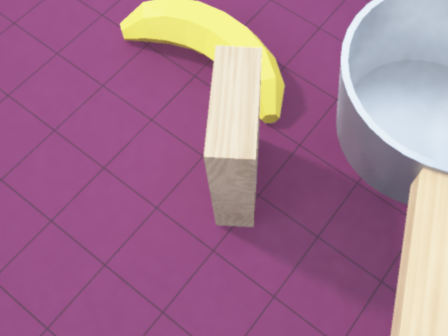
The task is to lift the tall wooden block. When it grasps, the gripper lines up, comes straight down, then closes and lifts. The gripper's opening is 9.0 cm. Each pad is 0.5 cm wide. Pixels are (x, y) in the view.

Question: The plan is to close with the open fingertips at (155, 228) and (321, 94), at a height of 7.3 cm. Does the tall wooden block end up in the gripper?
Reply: No.
